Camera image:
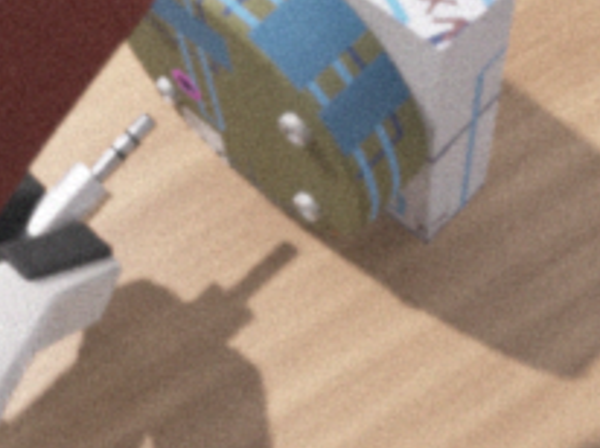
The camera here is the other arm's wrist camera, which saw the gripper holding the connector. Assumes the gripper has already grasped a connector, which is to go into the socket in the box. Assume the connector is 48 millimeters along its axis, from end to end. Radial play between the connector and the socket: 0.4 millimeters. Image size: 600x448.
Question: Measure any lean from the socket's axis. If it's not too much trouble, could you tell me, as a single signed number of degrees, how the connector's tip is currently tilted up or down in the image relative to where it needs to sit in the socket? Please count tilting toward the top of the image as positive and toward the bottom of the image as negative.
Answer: +3.4°

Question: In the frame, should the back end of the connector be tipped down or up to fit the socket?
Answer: up
